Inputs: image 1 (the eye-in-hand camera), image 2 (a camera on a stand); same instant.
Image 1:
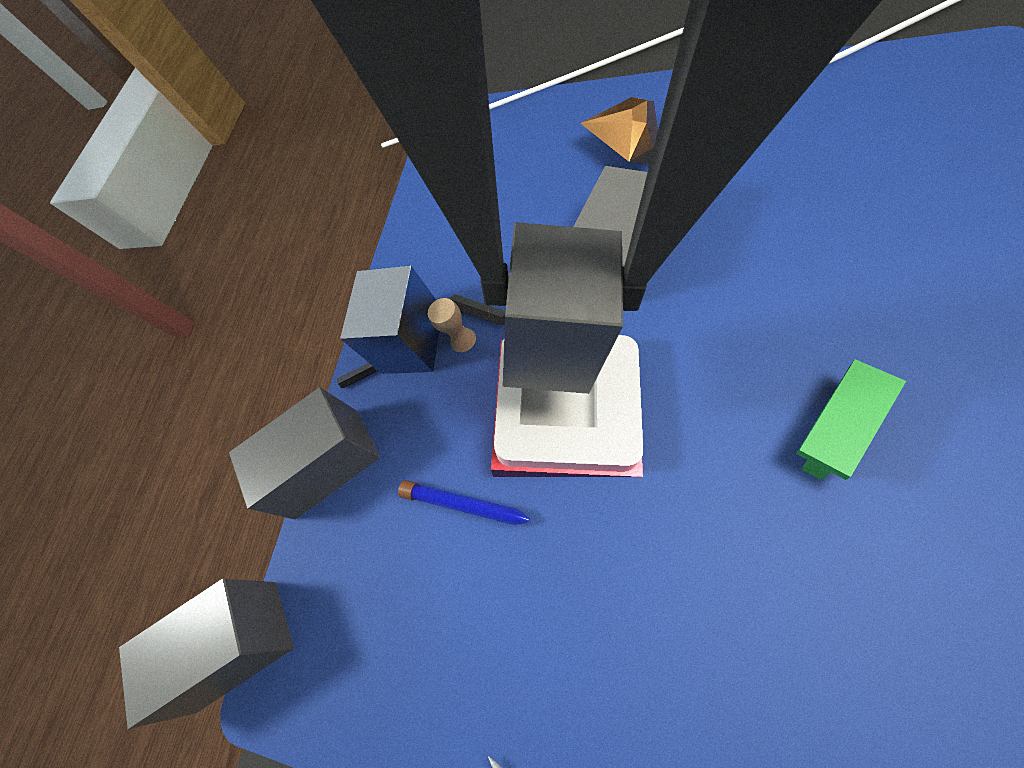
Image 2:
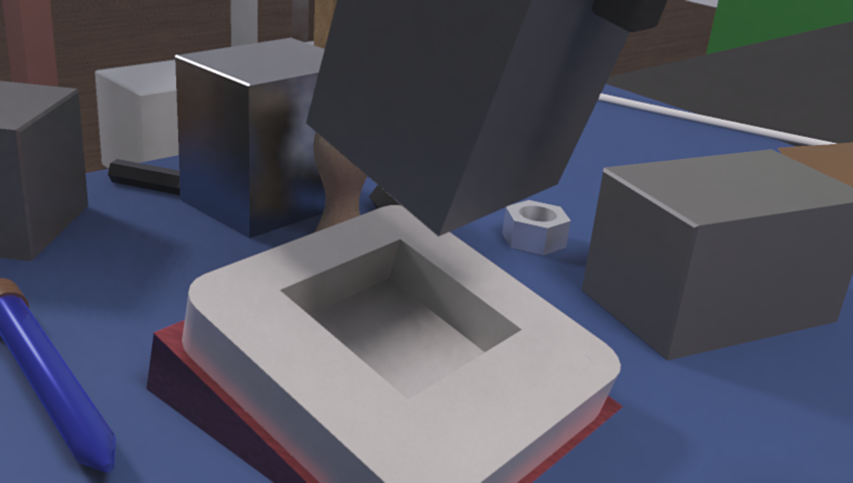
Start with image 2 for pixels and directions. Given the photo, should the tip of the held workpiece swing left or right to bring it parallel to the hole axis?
Right

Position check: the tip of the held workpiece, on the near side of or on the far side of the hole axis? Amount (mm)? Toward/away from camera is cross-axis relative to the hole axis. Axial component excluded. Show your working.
Image 2: tip at [434, 157], hole at [403, 310]
Image 1: tip at [547, 351], hole at [559, 390]
Let g be the gap along the axis, d the offset away from image 2's camera, and s the offset to the right in image 2
s ≈ -3.3 mm
In image 2 it looks 33.5 mm out along the axis: 0.79 g + 0.61 d + 0.01 s = 33.5
In image 1 it looks -7.3 mm across the axis (right is positive): -0.61 d + 0.8 s = -7.3
Solving: g = 36.5 mm, d = 7.6 mm
Final answer: Far side, 7.6 mm

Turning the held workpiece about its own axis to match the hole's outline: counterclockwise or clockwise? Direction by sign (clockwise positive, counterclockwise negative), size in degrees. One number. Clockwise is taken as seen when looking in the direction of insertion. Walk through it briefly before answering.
Across its tip, its midline runs from [374, 109] to [498, 209]
Matched to the hole, that would run from [373, 109] to [499, 208]
So it's rolled about 1° clockwise
Final answer: -1

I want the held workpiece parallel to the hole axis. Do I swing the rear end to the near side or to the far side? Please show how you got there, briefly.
Tip at [434, 157]
30 mm back along its center line: [478, 35]
If it were straight, that would be at [472, 29]
The difference has a component of 3.4 px to the near side
At about 1.76 px/mm, that's 3.4 / 1.76 = 1.9 mm
Its rear end leans asin(1.9 / 30) = 4° that way, so its tip points to the far side
Final answer: Far side

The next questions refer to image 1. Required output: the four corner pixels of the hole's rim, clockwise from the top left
[523, 355], [596, 358], [597, 427], [519, 424]

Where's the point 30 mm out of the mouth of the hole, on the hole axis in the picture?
[561, 366]

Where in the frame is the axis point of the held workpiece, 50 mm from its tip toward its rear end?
[560, 295]

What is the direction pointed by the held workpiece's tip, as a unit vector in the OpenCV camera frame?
[-0.03, 0.37, 0.93]

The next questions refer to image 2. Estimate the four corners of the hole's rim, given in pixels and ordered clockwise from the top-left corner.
[279, 289], [400, 239], [522, 329], [408, 399]

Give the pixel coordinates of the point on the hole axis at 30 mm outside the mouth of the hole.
[436, 203]

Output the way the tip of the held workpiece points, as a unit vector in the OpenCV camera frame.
[-0.29, 0.75, 0.60]

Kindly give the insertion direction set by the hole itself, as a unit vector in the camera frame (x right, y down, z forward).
[-0.25, 0.80, 0.55]

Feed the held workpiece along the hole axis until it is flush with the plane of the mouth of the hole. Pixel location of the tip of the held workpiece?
[396, 287]

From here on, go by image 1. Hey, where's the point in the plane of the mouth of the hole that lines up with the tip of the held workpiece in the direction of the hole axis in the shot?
[546, 382]

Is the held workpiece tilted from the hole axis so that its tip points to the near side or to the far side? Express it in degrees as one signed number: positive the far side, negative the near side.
1

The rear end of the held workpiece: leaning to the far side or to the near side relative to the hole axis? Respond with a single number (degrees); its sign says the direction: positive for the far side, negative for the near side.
-1
